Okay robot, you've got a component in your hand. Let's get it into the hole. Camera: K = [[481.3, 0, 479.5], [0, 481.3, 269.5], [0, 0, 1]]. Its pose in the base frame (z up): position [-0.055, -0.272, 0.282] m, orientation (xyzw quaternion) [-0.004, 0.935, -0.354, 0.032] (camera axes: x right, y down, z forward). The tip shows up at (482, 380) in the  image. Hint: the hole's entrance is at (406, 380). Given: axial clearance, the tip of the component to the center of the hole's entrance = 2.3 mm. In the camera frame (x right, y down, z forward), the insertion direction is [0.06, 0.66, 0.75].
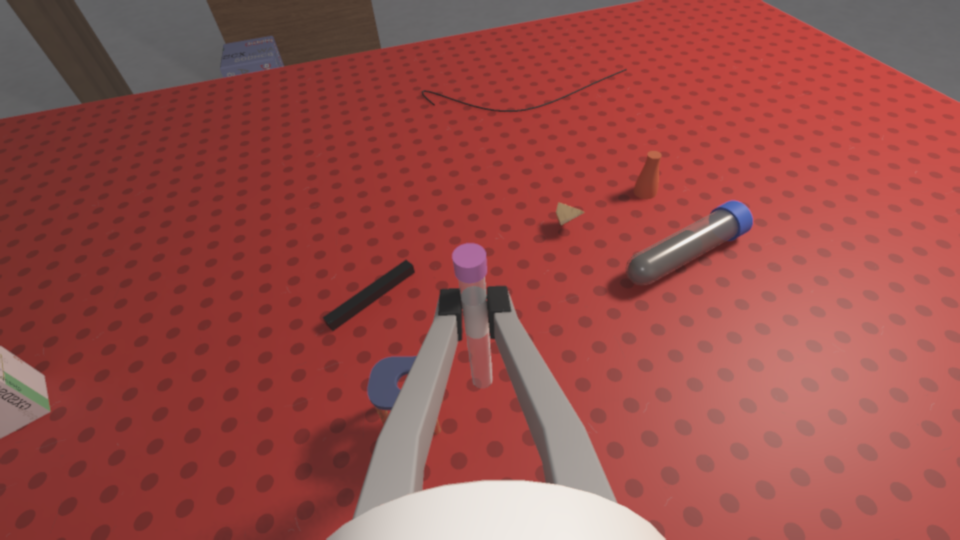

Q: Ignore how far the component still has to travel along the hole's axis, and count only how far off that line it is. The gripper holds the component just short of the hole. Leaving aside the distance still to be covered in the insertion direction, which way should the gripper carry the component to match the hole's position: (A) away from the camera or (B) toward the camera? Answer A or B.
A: A

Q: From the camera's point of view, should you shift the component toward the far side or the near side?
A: The far side

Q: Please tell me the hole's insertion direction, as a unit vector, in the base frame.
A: [0.00, 0.00, -1.00]

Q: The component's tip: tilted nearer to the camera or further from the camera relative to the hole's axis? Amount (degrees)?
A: 0°

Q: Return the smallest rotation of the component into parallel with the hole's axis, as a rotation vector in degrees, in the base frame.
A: [0, 0, 0]

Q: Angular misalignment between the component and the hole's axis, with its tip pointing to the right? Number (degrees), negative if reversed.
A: 0

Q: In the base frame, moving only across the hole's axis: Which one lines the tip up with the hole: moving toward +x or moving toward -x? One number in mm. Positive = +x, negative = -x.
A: 42.3

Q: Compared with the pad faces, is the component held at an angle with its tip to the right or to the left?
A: Right

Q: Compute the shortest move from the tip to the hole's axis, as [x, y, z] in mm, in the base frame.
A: [42.3, -1.4, 0.0]

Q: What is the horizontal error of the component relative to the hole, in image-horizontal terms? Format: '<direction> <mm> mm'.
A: right 40.3 mm

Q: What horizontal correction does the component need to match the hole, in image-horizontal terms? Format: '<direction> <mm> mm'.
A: left 40.3 mm

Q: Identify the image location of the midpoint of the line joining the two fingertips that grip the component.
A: (474, 300)

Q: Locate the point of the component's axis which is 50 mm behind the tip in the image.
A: (476, 327)

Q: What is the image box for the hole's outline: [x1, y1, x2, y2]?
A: [395, 370, 417, 389]

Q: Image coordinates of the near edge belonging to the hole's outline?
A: (408, 389)

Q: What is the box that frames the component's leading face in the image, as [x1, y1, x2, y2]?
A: [473, 372, 491, 388]

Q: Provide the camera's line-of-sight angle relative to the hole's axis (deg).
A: 31°

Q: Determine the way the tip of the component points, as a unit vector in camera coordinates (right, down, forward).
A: [0.06, 0.66, 0.75]

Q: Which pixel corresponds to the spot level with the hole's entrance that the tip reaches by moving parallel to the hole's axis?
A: (482, 382)
